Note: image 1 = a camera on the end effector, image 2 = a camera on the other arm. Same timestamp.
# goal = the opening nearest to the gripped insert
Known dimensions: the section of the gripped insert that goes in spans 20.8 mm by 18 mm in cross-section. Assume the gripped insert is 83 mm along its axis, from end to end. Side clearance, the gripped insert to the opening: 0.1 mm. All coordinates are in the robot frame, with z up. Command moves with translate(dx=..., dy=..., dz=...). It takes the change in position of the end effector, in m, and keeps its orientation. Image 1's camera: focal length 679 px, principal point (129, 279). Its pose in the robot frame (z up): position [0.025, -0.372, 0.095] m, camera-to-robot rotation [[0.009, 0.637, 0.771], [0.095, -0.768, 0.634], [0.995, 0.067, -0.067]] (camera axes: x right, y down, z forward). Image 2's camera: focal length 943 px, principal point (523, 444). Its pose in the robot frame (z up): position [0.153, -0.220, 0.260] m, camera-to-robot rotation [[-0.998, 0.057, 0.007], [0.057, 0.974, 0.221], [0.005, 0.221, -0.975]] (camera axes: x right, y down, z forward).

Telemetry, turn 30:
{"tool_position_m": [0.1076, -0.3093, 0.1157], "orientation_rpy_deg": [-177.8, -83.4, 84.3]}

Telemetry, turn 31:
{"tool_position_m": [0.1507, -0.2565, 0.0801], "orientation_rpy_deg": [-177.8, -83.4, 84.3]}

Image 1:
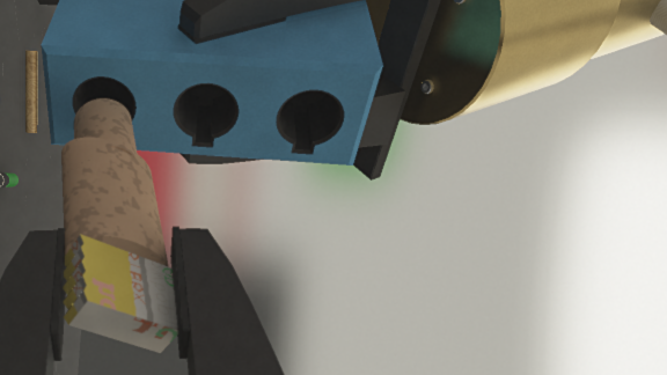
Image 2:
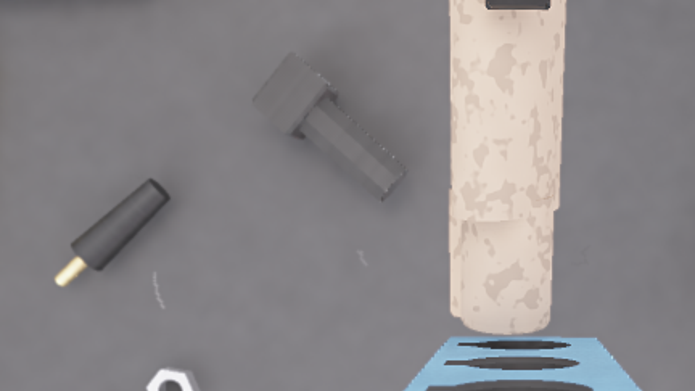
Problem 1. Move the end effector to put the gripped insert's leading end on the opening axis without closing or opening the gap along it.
translate(dx=-0.0032, dy=0.0002, dz=0.0000)

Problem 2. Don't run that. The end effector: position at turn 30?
[0.1076, -0.3093, 0.1157]
